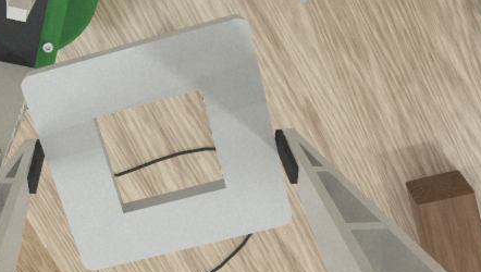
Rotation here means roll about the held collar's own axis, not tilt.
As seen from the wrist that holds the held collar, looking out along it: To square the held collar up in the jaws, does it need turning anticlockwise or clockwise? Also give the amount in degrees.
clockwise, 13 degrees
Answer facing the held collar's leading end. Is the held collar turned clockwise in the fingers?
yes
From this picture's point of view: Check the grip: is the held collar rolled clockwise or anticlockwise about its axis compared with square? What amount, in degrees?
anticlockwise, 13 degrees
